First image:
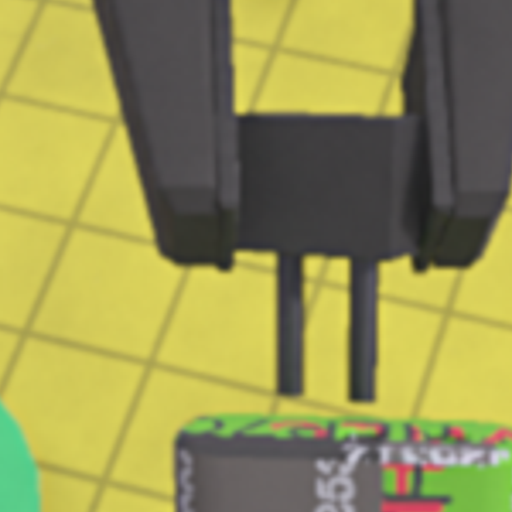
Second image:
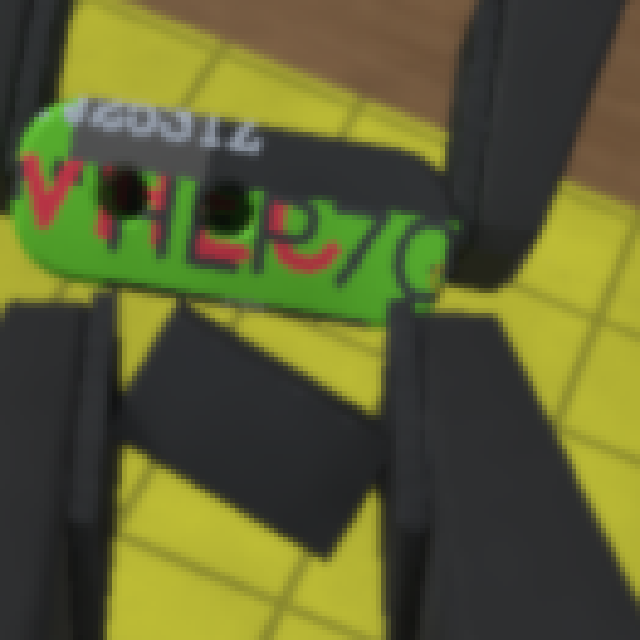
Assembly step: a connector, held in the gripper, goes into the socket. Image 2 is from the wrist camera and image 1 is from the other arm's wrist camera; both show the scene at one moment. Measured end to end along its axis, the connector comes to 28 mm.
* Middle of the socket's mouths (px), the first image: (404, 434)
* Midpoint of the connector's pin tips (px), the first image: (325, 397)
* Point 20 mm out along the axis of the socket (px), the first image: (413, 216)
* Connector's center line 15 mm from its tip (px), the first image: (327, 248)
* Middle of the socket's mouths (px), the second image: (175, 203)
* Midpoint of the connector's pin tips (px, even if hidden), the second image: (249, 388)
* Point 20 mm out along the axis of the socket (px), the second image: (162, 207)
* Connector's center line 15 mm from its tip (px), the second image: (250, 414)
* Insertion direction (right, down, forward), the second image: [-0.03, -0.17, 0.99]
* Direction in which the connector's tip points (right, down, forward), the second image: [-0.04, -0.18, 0.98]
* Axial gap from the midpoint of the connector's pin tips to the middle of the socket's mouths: 0 mm
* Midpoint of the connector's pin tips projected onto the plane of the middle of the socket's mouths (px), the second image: (249, 388)
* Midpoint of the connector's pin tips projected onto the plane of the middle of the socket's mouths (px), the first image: (325, 400)
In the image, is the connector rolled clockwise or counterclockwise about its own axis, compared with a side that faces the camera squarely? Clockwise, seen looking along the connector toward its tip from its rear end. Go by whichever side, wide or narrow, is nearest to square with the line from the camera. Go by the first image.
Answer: Clockwise
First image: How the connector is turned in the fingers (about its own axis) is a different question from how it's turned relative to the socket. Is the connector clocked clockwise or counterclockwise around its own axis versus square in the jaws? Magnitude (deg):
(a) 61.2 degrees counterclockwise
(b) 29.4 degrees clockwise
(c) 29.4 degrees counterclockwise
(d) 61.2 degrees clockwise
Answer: b
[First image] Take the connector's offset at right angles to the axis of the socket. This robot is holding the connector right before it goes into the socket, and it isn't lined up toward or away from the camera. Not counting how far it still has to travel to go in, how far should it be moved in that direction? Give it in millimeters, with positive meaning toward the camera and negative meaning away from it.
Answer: +13 mm
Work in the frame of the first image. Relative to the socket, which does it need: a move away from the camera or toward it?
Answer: toward
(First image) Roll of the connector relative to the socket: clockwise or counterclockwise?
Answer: Clockwise
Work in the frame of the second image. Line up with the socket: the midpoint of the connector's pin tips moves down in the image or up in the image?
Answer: Up
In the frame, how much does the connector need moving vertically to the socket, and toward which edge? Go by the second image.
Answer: 14 mm, toward the top edge
